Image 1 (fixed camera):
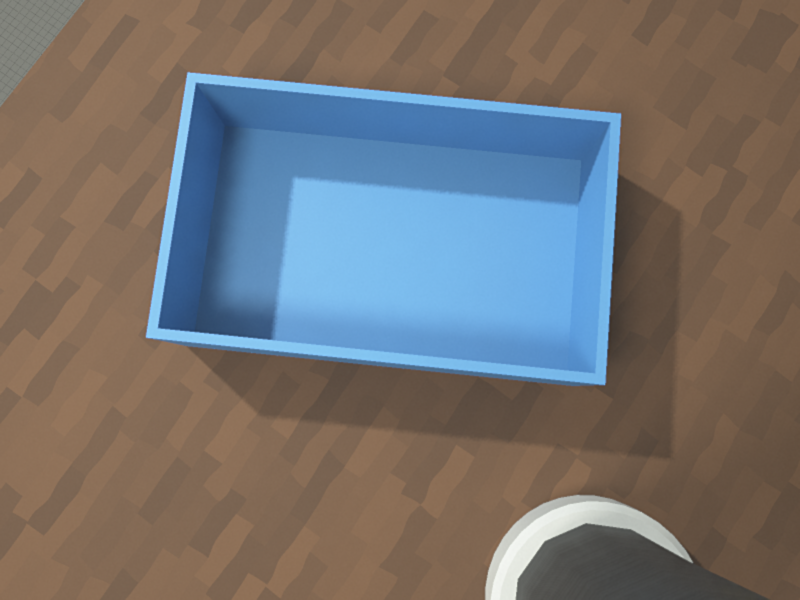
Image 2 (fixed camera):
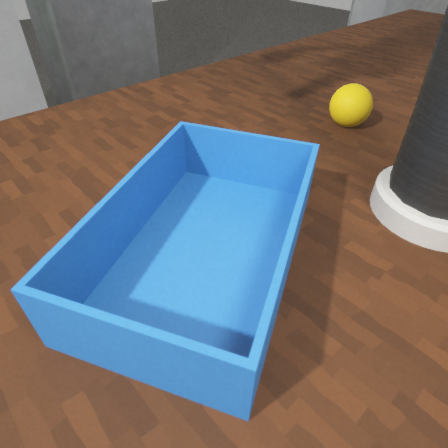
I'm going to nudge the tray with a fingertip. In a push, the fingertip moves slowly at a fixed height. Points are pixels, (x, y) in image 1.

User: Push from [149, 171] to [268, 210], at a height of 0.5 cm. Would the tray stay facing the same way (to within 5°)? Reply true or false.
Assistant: true
